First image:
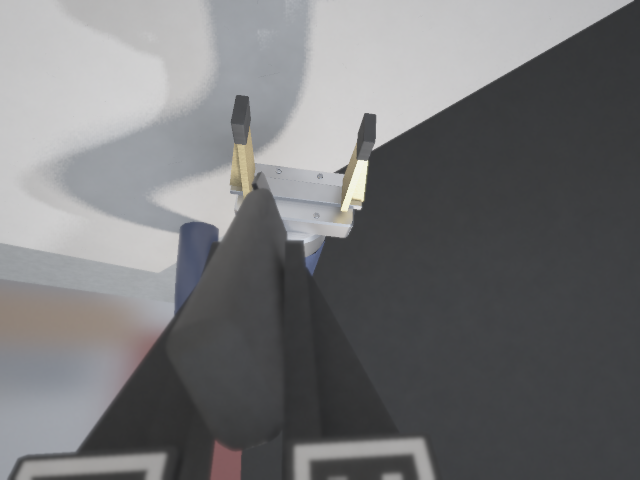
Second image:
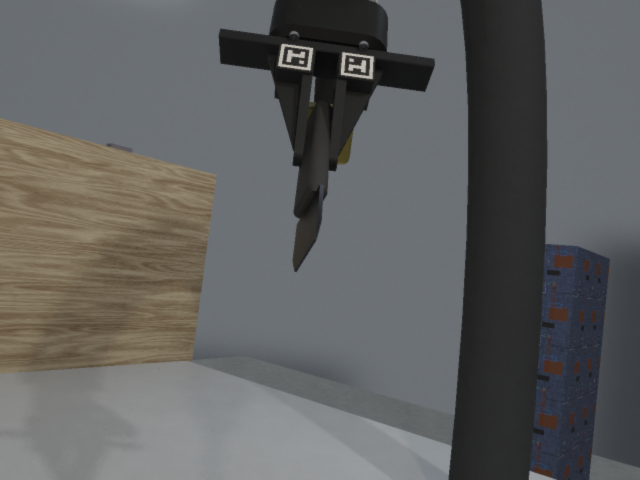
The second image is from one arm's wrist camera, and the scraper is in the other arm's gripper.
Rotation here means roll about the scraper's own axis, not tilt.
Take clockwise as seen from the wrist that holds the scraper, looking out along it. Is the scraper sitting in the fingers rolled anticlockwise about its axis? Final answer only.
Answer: Yes
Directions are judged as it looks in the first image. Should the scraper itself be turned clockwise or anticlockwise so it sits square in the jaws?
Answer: Clockwise
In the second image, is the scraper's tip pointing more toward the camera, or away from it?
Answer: Toward
